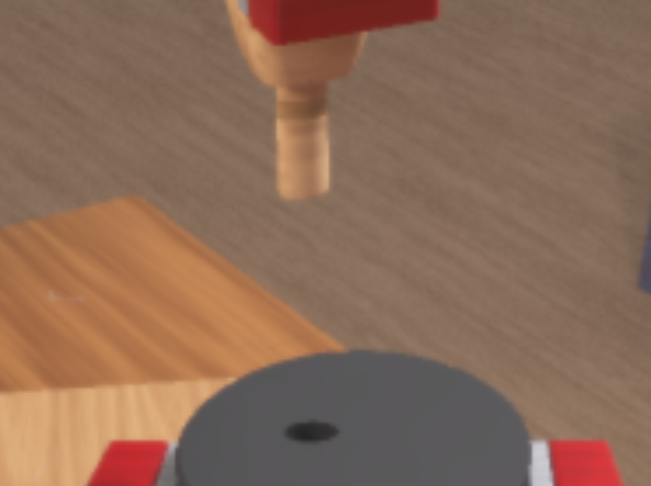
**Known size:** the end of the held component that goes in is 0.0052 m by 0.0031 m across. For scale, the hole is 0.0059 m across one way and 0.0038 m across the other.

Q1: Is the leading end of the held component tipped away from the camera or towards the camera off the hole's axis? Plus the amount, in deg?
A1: 0.1° towards

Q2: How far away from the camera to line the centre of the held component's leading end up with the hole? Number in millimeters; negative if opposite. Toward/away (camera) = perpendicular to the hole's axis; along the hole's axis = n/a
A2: -3

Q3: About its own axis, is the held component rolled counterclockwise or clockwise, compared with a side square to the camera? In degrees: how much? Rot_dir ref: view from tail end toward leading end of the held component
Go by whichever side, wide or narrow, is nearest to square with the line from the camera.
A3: Unclear from this view: probably between 1.0° counterclockwise and 31.0° counterclockwise. A closer look or another angle would help.

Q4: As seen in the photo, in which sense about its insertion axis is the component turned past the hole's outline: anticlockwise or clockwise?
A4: anticlockwise

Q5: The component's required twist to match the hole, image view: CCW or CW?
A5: CW
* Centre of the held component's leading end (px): (304, 192)
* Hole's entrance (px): (311, 431)
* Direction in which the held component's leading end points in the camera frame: [-0.02, 0.88, 0.47]
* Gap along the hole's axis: 27 mm
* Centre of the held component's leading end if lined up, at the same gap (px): (301, 205)
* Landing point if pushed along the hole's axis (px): (313, 416)
